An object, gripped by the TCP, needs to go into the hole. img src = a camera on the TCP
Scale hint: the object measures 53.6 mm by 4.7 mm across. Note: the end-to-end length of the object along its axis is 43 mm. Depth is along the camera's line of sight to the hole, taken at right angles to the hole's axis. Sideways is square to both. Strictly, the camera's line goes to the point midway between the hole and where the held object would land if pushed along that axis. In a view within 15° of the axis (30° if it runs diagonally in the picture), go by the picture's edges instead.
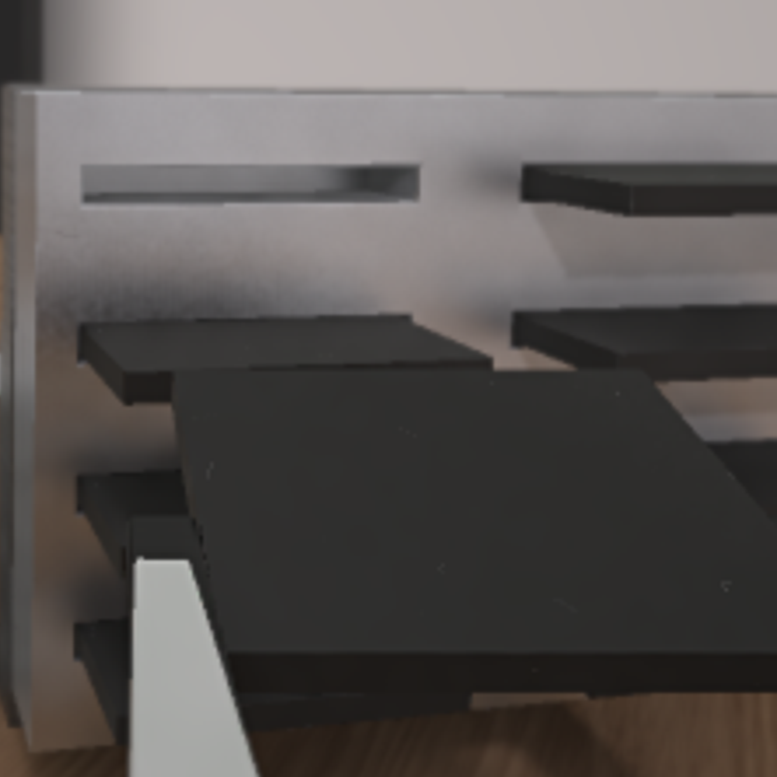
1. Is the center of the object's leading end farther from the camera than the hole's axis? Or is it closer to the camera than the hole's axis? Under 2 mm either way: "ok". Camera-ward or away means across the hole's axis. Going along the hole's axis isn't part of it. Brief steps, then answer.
Leading end at (404, 385), hole at (254, 185)
Gap along the axis ≈ 50.5 mm
Pushed straight in, it lands at (250, 300)
Its miss has a component of 41.8 px farther from the camera
Scale that way ≈ 6.0 px/mm
Offset = 41.8 / 6.0 = 7.0 mm
Final answer: Farther
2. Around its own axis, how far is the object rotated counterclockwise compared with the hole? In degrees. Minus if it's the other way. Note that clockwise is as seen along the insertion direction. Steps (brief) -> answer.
Across its leading end, its midline runs from (171, 385) to (636, 385)
Matched to the hole, that would run from (172, 377) to (634, 393)
So it's rolled about 2° counterclockwise
Final answer: 2
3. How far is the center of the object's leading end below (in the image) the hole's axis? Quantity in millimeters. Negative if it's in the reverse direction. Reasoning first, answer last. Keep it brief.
Leading end at (404, 385), hole at (254, 185)
Gap along the axis ≈ 50.5 mm
Pushed straight in, it lands at (250, 300)
Its miss has a component of 107.5 px down in the image
Scale that way ≈ 6.4 px/mm
Offset = 107.5 / 6.4 = 16.8 mm
Final answer: 16.8
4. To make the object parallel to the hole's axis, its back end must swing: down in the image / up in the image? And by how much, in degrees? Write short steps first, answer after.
Leading end at (404, 385)
30 mm back along its center line: (494, 565)
If it were straight, that would be at (564, 474)
The difference has a component of 112.7 px down in the image
At about 10.94 px/mm, that's 112.7 / 10.94 = 10.3 mm
Its back end leans asin(10.3 / 30) = 20° that way, so its leading end points up in the image
Final answer: Up, 20 deg
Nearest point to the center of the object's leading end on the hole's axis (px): (412, 229)
